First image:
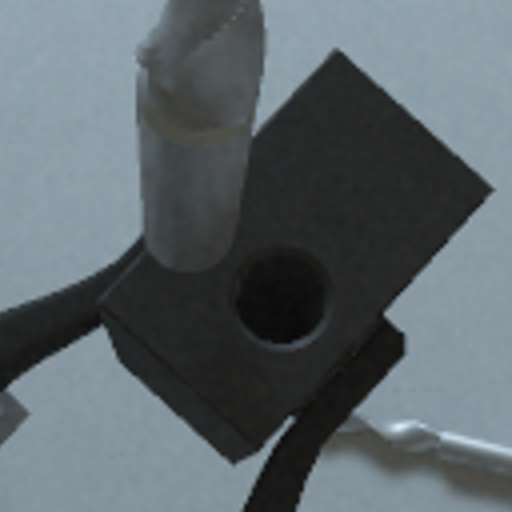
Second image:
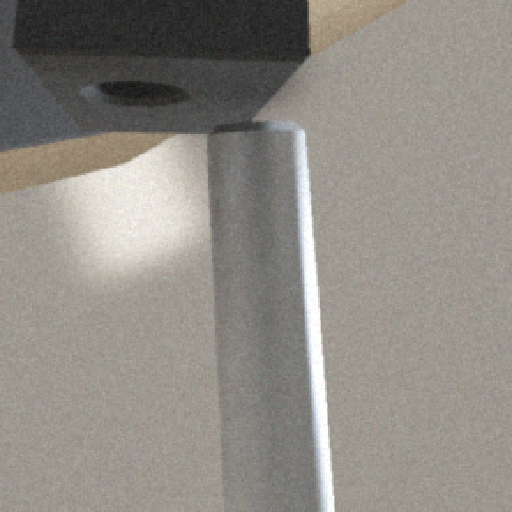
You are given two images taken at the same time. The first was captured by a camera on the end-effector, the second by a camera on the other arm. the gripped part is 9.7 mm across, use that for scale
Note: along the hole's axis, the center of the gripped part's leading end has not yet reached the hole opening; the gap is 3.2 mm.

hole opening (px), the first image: [281, 297]
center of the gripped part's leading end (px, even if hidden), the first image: [188, 231]
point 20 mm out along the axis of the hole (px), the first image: [300, 263]
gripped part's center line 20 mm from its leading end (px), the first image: [192, 163]
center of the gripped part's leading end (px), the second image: [254, 124]
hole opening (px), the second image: [136, 95]
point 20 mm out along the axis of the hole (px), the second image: [129, 299]
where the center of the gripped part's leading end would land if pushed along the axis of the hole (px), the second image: [253, 93]
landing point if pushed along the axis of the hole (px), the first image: [188, 237]

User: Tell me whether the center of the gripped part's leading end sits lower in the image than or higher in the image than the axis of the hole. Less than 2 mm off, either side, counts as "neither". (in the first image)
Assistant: higher

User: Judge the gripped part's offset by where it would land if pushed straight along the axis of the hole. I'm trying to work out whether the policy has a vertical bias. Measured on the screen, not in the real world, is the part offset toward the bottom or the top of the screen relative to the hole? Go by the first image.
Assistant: Top

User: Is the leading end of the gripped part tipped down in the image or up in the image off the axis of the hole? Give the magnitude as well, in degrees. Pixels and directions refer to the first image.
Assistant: 6° down

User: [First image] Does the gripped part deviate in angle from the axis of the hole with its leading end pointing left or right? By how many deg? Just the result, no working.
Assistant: 0°

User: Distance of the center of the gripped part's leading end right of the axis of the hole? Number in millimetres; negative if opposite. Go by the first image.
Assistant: -10.1

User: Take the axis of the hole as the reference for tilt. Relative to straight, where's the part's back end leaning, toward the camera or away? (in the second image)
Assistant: It's leaning away from the camera.

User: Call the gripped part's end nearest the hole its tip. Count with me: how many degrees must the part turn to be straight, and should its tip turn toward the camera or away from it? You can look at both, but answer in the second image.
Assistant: 5 degrees, away from the camera.
